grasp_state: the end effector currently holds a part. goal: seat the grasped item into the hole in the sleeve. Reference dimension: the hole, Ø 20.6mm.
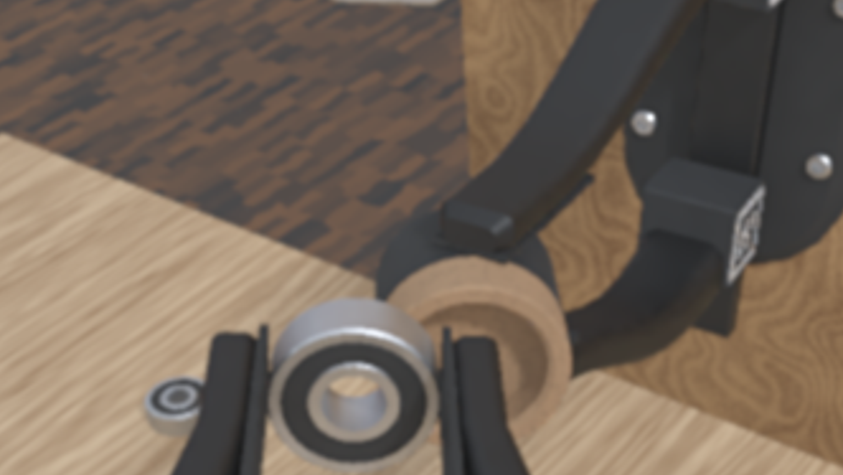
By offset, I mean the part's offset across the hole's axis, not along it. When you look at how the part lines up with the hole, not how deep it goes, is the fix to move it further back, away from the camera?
Yes
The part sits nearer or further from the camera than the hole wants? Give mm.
Nearer, 15.8 mm.
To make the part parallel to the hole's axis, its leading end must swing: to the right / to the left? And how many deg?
0.0 degrees
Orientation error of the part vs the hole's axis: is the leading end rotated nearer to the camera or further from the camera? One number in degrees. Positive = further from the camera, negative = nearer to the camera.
0.0
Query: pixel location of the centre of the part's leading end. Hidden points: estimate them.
[354, 370]
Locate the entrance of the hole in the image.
[473, 372]
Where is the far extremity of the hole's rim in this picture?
[474, 433]
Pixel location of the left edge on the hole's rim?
[398, 375]
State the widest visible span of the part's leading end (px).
168 px
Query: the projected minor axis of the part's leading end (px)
140 px
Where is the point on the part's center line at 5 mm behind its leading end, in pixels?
[354, 394]
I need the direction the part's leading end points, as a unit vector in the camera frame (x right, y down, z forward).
[-0.03, -0.48, 0.88]
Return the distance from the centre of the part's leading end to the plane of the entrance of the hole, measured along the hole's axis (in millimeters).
22.4 mm
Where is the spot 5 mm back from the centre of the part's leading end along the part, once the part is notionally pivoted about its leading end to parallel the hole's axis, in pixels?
[354, 394]
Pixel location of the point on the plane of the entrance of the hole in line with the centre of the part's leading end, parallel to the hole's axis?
[356, 276]
